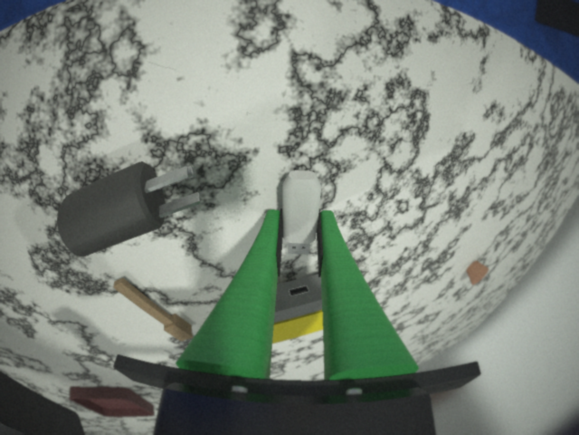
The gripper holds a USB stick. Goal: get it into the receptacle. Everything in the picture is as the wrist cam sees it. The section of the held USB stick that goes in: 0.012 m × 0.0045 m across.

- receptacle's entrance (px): [298, 290]
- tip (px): [298, 251]
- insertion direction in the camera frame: [-0.01, 0.76, 0.65]
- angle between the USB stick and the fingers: 88.8°
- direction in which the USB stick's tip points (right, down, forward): [-0.01, 0.74, 0.67]
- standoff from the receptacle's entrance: 36 mm
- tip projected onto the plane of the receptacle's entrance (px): [296, 287]
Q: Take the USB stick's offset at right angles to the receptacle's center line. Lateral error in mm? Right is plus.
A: -2 mm
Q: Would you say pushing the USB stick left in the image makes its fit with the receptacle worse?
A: Yes
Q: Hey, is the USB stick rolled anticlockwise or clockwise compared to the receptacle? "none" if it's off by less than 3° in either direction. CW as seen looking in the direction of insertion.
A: clockwise
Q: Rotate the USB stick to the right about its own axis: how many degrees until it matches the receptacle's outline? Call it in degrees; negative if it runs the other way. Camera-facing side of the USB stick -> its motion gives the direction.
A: 19.4
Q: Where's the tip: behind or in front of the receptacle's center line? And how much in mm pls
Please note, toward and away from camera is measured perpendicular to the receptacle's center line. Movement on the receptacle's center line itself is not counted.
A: 3 mm behind
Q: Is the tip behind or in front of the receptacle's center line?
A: behind
